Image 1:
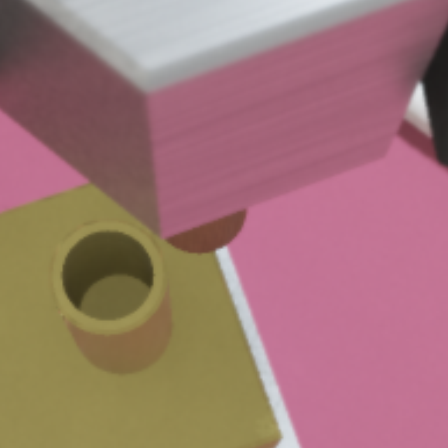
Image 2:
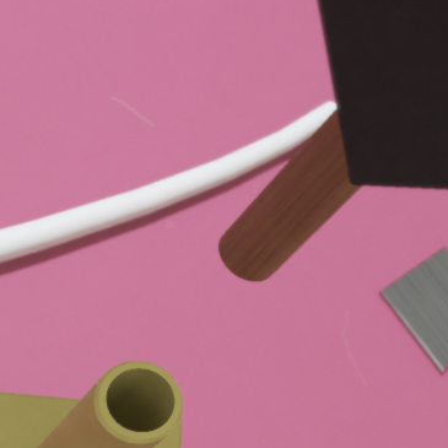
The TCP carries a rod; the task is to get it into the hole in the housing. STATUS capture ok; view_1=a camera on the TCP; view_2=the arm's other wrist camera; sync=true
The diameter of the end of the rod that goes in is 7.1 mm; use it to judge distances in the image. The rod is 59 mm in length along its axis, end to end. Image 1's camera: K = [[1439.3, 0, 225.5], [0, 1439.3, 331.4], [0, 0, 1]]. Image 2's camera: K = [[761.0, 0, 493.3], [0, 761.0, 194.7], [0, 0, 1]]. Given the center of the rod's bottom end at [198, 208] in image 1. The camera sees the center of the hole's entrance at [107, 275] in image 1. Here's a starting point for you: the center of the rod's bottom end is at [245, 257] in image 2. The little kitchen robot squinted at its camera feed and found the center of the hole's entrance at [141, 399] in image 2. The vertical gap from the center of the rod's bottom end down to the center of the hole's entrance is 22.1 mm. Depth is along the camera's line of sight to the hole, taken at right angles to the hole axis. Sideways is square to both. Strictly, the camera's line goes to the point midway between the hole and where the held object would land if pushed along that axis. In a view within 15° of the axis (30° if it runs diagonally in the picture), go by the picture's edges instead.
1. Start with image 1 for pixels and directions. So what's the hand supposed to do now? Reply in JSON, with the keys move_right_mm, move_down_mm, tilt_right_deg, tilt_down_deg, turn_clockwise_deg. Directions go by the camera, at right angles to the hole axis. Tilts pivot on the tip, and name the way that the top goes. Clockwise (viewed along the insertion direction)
{"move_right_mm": -8.0, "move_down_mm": 0.5, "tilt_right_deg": 0, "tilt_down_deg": 0, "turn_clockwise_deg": 0}
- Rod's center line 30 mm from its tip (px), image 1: [200, 69]
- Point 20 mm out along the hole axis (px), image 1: [91, 221]
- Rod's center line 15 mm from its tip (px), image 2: [315, 183]
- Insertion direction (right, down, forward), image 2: [-0.65, 0.55, 0.52]
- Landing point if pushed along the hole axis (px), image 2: [162, 344]
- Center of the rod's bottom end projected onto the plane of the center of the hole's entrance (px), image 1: [198, 269]
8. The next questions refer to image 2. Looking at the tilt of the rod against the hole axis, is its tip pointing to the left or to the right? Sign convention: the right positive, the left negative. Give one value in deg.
0
